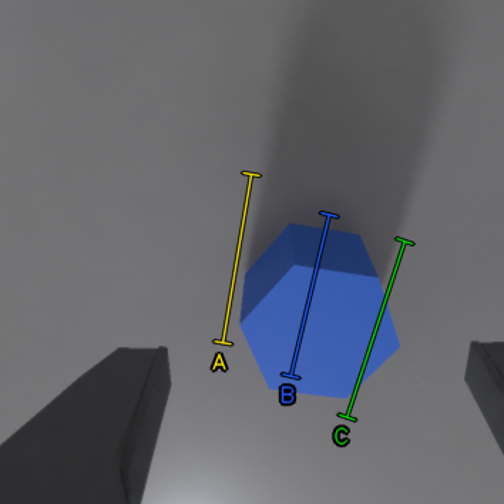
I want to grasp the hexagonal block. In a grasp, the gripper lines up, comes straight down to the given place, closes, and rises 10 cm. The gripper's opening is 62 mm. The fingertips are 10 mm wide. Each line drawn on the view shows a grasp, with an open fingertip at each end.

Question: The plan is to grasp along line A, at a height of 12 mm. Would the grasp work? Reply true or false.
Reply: false
